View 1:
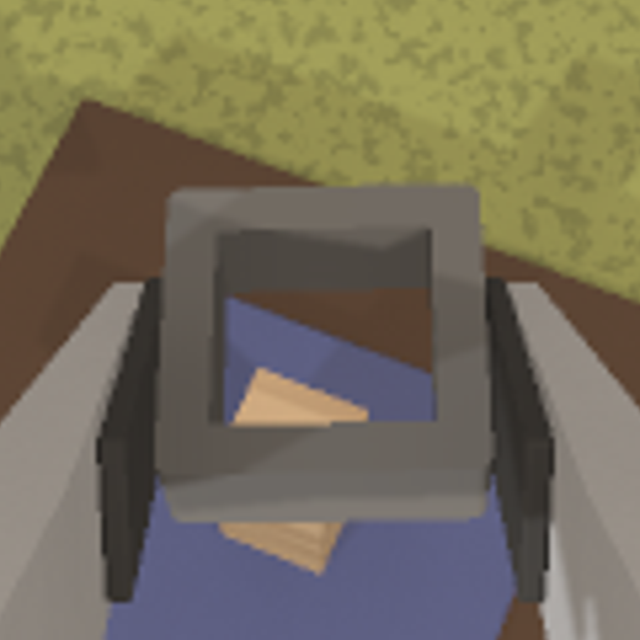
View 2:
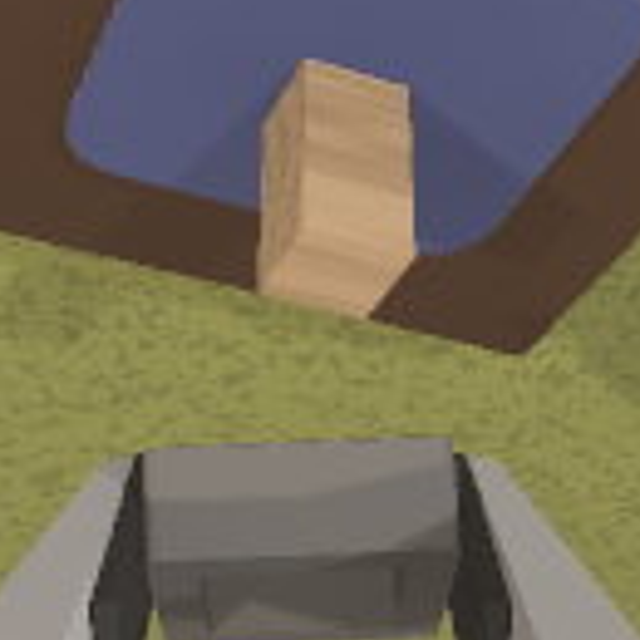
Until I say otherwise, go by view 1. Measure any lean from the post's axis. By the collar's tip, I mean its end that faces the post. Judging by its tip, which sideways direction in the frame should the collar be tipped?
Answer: Left
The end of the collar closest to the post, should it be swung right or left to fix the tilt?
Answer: It should be swung left.
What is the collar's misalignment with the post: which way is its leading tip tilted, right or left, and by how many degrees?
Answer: Right, 3 degrees
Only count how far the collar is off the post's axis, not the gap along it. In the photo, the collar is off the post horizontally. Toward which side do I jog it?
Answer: The left side
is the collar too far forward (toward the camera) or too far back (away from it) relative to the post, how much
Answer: too far forward, 4.7 mm
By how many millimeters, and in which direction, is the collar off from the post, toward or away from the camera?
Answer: 4.7 mm toward the camera
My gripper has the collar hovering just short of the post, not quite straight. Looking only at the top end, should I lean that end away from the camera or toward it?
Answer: Toward the camera.
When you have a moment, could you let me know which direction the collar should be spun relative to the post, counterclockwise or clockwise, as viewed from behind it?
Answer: Clockwise
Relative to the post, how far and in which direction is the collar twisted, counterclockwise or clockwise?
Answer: It's twisted 22° counterclockwise.
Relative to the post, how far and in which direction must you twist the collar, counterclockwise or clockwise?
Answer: Twist it 22° clockwise.
